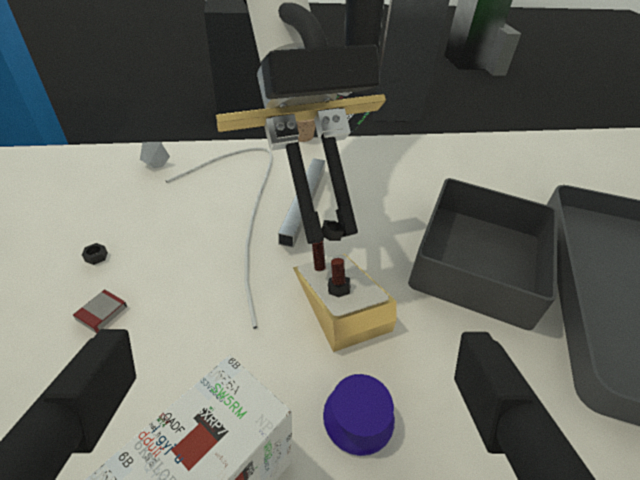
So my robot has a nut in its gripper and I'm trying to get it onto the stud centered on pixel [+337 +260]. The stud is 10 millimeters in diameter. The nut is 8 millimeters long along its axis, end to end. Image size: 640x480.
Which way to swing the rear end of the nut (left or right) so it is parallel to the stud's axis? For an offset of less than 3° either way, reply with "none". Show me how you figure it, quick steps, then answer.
Leading end at (330,235)
10 mm back along its center line: (334,223)
If it were straight, that would be at (329,223)
The difference has a component of 4.5 px right
At about 1.36 px/mm, that's 4.5 / 1.36 = 3.3 mm
Its rear end leans asin(3.3 / 10) = 19° that way, so its leading end points left
Answer: Left
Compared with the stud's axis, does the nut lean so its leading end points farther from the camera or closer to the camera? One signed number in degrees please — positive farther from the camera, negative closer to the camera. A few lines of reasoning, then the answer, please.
Leading end at (330,235)
10 mm back along its center line: (334,223)
If it were straight, that would be at (329,223)
The difference has a component of 0.4 px closer to the camera
At about 0.53 px/mm, that's 0.4 / 0.53 = 0.8 mm
Its rear end leans asin(0.8 / 10) = 5° that way, so its leading end points farther from the camera
Answer: 5
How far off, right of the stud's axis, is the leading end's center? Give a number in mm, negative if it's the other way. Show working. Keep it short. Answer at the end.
Leading end at (330,235), stud at (337,260)
Gap along the axis ≈ 12.6 mm
Pushed straight on, it lands at (331,250)
Its miss has a component of 4.8 px left
Scale that way ≈ 1.35 px/mm
Offset = 4.8 / 1.35 = 3.6 mm
Answer: -3.6
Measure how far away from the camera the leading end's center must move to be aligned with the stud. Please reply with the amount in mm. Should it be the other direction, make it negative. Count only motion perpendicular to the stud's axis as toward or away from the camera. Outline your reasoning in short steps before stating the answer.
Leading end at (330,235), stud at (337,260)
Gap along the axis ≈ 12.6 mm
Pushed straight on, it lands at (331,250)
Its miss has a component of 10.6 px farther from the camera
Scale that way ≈ 0.62 px/mm
Offset = 10.6 / 0.62 = 17.1 mm
Answer: -17.1
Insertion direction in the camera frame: [0.08, 0.91, 0.41]
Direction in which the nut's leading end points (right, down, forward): [-0.25, 0.85, 0.46]
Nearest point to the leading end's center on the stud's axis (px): (336,244)
